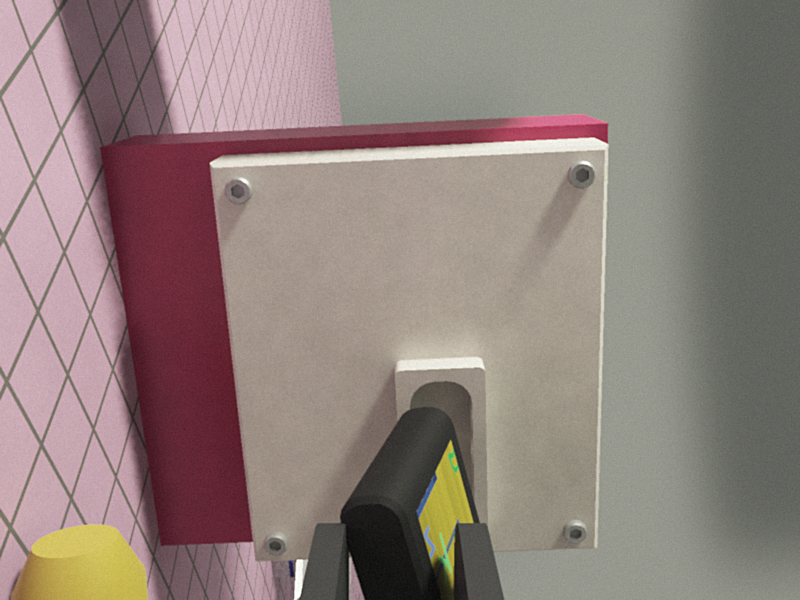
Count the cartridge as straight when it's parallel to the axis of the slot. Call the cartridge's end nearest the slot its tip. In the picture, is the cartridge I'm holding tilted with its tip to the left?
No
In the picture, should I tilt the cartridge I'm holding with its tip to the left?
Yes
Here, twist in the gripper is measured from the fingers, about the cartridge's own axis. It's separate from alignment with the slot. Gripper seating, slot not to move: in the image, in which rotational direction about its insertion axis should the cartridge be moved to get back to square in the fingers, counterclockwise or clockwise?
Clockwise
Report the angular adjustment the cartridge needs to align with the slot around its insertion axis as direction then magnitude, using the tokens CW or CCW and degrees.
CW 13
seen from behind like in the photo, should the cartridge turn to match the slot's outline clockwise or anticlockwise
clockwise
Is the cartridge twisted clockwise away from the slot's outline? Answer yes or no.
No
